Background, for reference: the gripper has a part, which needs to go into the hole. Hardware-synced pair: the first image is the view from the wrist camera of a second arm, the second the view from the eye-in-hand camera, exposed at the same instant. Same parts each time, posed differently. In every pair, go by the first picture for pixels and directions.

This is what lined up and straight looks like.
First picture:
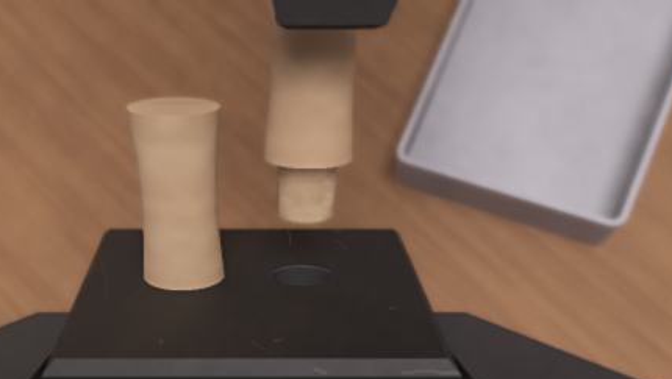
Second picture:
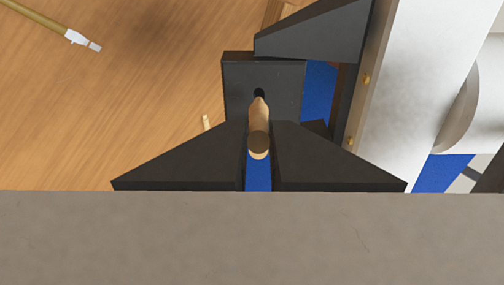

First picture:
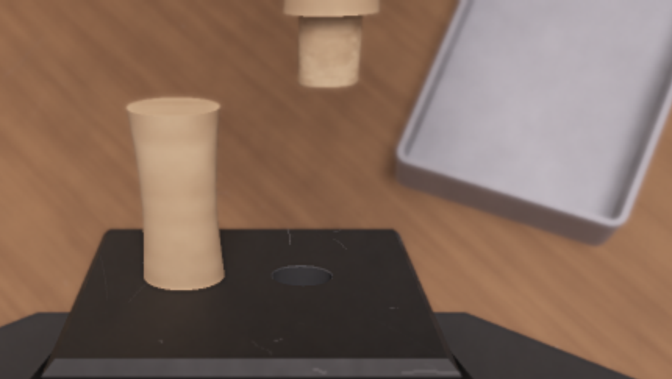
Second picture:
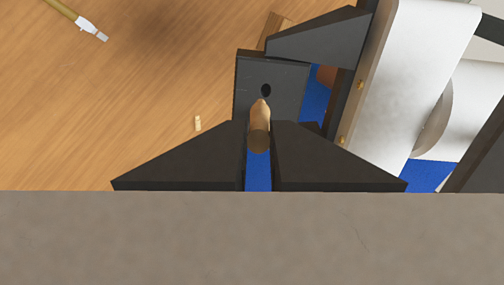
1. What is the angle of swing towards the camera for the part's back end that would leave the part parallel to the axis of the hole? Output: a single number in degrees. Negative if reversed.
1.9
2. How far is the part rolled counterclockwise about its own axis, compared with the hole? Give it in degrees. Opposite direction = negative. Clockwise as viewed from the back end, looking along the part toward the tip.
5.6
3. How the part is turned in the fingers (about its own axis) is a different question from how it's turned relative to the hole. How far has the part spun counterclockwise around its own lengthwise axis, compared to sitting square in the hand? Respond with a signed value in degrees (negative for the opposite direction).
-0.7
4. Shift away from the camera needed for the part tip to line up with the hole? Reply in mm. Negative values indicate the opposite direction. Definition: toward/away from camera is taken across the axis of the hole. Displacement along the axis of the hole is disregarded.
-3.4
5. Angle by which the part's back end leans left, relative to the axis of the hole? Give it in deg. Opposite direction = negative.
1.1
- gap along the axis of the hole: 23.8 mm

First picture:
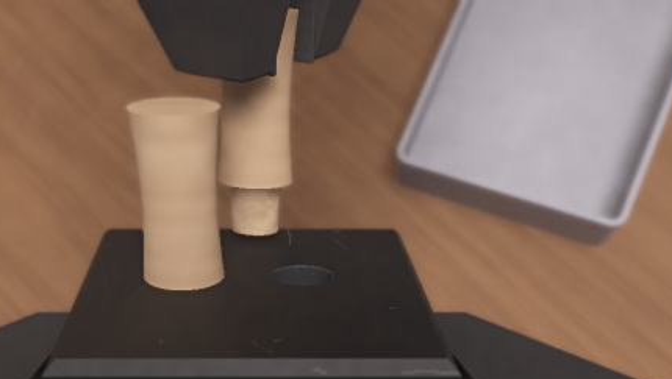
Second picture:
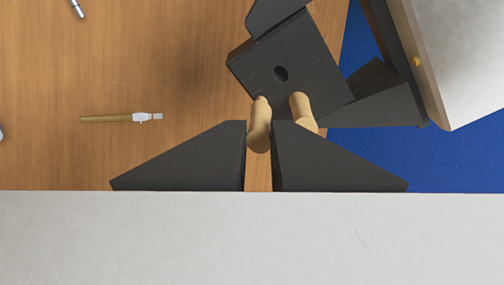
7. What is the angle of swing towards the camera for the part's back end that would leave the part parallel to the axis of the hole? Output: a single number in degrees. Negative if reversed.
3.7
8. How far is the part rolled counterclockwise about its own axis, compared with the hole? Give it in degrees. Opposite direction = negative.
-10.1
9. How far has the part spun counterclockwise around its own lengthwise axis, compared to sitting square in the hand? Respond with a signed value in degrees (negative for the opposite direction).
24.5
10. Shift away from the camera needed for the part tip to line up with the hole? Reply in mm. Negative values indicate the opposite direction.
-13.5
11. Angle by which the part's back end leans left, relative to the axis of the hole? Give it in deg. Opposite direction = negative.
-0.1
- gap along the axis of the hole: 0.7 mm

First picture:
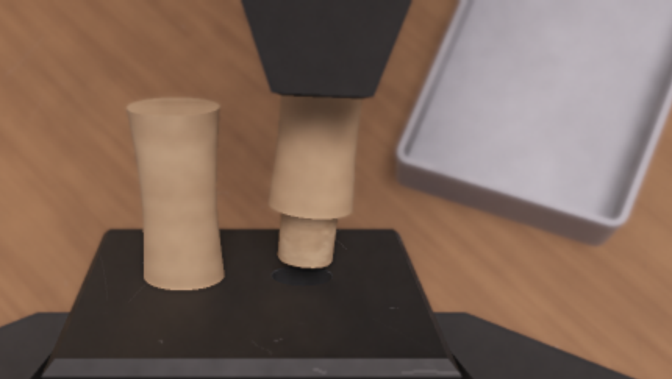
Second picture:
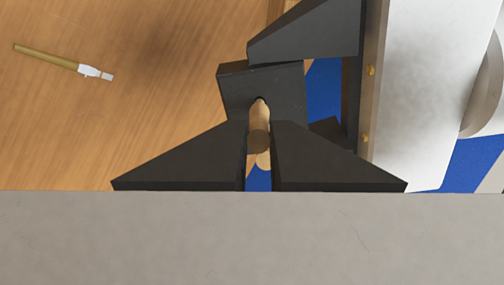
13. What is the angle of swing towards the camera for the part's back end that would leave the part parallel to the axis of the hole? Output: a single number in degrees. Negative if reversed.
0.8
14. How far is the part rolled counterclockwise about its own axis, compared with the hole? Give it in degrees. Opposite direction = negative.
-9.6
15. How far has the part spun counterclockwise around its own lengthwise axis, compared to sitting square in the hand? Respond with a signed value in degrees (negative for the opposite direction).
0.0
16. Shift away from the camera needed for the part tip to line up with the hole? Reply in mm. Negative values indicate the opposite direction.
-0.1
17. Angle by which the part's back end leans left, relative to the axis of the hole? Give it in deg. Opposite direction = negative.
-2.7
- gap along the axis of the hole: 2.3 mm

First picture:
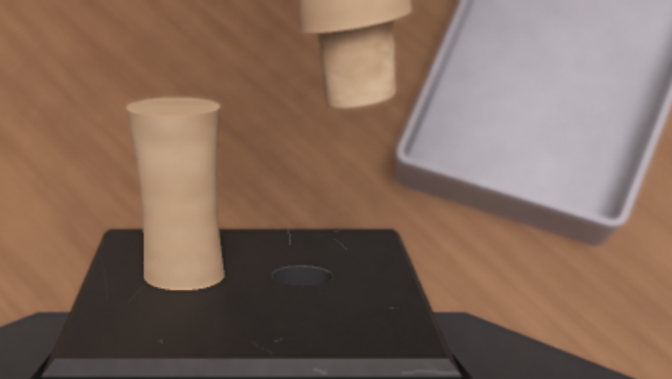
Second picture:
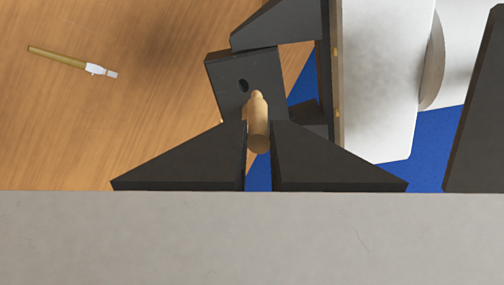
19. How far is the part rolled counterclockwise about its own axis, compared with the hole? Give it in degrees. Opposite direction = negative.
2.0
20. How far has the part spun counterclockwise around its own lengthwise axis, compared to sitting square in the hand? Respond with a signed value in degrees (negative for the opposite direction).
13.5
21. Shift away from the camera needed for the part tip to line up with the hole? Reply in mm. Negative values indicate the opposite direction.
8.0
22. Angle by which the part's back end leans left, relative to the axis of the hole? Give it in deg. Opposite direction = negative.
9.6
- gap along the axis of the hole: 24.7 mm
